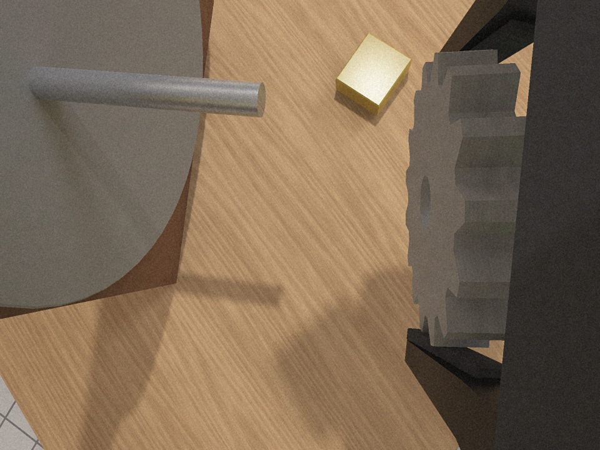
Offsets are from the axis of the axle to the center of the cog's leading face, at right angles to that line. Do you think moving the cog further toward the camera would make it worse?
Yes
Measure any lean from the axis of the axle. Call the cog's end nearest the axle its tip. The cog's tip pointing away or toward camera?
toward
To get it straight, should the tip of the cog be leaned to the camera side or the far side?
Lean it 1.9° to the far side.
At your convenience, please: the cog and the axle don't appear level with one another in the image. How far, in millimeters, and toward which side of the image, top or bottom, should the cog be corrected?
Toward the top, 17.3 mm
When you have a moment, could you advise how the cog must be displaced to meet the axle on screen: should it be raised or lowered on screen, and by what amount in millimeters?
Raised, 17.3 mm
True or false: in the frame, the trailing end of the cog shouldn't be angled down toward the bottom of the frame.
False
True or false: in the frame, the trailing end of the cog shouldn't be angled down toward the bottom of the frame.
False
